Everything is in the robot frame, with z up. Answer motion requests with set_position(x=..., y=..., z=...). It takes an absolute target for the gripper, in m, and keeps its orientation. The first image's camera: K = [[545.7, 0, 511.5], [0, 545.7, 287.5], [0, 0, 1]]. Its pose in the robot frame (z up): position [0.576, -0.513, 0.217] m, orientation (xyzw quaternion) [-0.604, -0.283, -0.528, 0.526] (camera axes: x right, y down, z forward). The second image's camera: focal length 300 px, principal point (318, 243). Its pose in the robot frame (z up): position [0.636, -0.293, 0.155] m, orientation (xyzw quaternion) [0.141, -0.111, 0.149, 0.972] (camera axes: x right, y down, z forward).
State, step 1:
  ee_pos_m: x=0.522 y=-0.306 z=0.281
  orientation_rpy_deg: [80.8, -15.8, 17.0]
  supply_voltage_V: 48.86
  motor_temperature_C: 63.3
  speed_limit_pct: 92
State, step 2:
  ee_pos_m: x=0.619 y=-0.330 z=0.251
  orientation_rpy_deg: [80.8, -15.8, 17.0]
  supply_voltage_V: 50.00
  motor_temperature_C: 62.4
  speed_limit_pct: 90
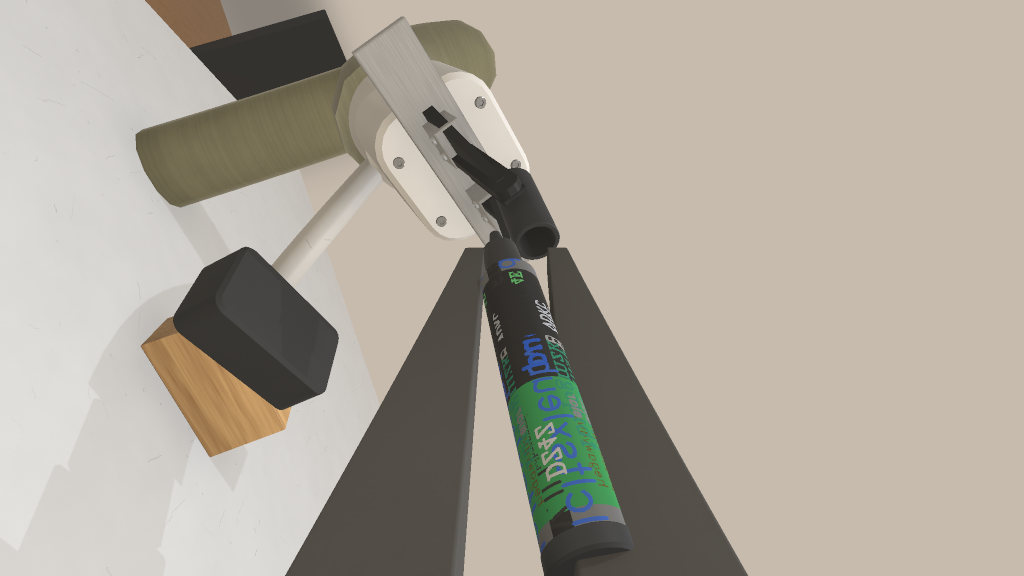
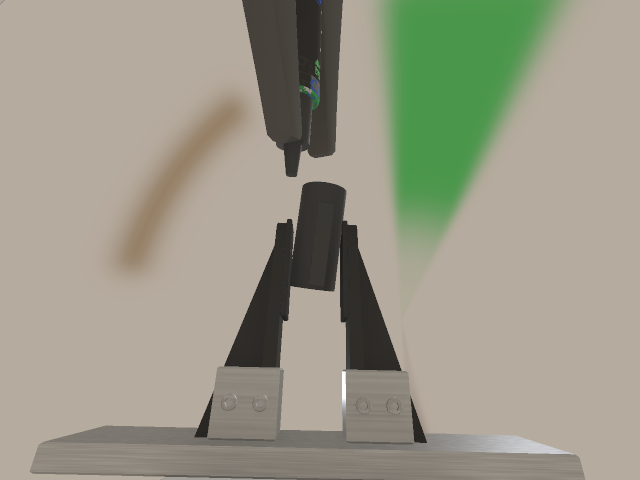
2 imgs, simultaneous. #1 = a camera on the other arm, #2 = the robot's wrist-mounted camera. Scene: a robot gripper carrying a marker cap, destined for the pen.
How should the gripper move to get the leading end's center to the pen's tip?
set_position(x=0.612, y=-0.332, z=0.238)
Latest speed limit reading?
90%
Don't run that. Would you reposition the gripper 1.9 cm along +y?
set_position(x=0.619, y=-0.311, z=0.251)
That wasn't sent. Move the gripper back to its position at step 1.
set_position(x=0.522, y=-0.306, z=0.281)
